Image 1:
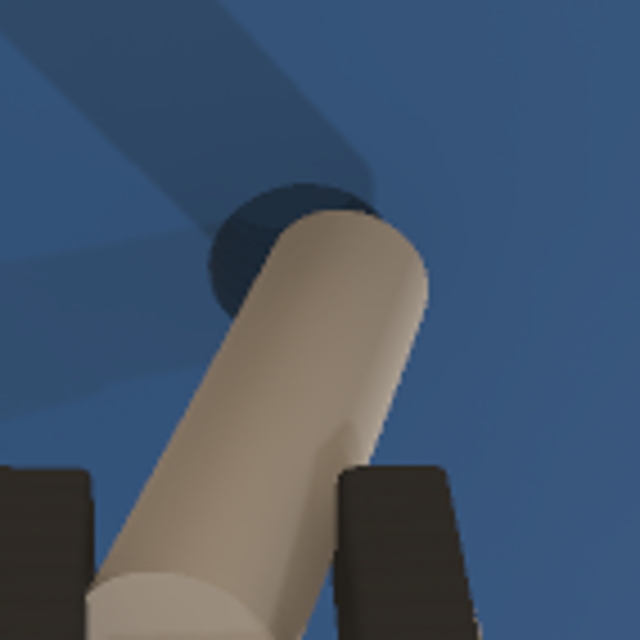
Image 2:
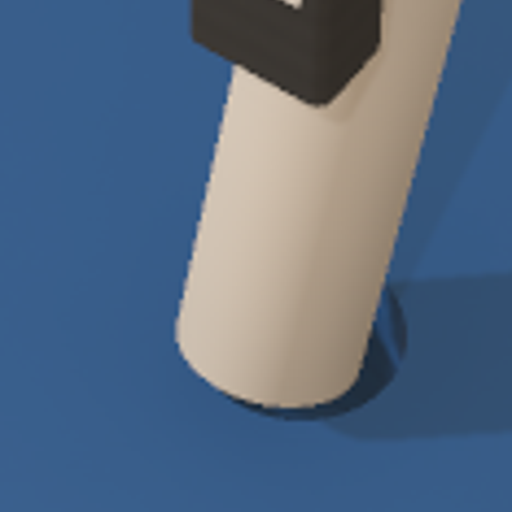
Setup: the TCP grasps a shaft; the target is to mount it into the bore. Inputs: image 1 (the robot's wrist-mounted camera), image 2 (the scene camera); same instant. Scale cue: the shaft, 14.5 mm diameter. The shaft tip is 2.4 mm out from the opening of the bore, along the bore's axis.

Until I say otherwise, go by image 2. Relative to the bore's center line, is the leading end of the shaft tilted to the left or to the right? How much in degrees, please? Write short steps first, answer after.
Leading end at (269, 345)
20 mm back along its center line: (320, 137)
If it were straight, that would be at (270, 181)
The difference has a component of 50.4 px to the right
At about 13.75 px/mm, that's 50.4 / 13.75 = 3.7 mm
Its tail end leans asin(3.7 / 20) = 11° that way, so its leading end points to the left
Answer: 11° left
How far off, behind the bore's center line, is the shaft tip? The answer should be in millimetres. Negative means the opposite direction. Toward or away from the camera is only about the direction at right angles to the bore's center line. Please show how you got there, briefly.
Image 2: leading end at (269, 345), bore at (300, 332)
Image 1: leading end at (347, 281), bore at (302, 265)
Let g be the gap along the axis, d the offset away from image 2's camera, and s the offset to the right in image 2
s ≈ -2.4 mm
In image 2 it looks -1.0 mm out along the axis: 0.59 g + 0.81 d + 0.01 s = -1.0
In image 1 it looks 3.7 mm across the axis (right is positive): -0.91 d - 0.42 s = 3.7
Solving: g = 2.4 mm, d = -3.0 mm
Answer: -3.0
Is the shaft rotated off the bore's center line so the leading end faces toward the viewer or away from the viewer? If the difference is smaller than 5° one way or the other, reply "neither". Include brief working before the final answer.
If it were straight, the shaft would be seen about 36° from end-on
It's seen about 52° from end-on
Its tail end leans 52 - 36 = 16° away from the viewer, so its leading end points toward the viewer
Answer: toward
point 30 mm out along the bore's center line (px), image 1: (332, 468)
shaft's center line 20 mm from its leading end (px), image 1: (292, 405)
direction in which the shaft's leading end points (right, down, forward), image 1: [0.29, -0.33, 0.90]
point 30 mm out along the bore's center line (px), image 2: (304, 81)
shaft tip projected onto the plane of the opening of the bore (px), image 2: (269, 363)
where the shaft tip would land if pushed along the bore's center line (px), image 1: (345, 267)
